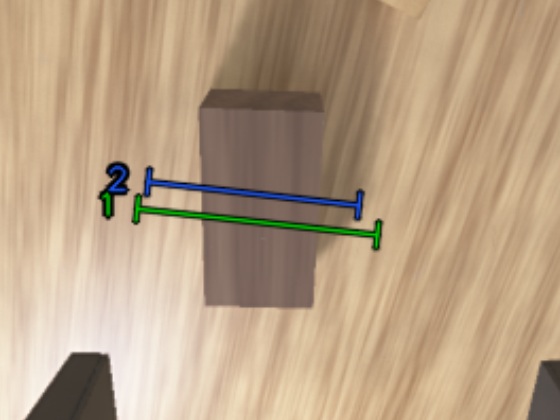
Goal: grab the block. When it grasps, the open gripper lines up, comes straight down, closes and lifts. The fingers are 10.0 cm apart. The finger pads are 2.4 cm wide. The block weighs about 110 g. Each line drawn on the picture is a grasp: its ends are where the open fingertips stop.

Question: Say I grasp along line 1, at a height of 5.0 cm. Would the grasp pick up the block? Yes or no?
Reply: No
